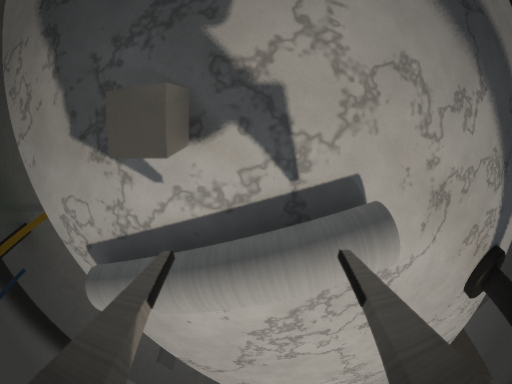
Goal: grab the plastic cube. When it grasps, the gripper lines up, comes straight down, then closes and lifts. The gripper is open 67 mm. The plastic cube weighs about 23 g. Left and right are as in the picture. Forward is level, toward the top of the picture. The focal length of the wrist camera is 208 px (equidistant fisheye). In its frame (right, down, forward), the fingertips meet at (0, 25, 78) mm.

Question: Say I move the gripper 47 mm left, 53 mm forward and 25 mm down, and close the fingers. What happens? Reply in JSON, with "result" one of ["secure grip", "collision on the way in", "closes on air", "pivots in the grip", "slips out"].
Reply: {"result": "secure grip"}

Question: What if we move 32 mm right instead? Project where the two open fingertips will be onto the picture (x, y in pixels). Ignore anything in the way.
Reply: (252, 257) and (398, 246)

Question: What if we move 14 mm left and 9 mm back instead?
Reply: (151, 267) and (303, 271)

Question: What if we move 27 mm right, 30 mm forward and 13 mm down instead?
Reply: (237, 174) and (391, 175)
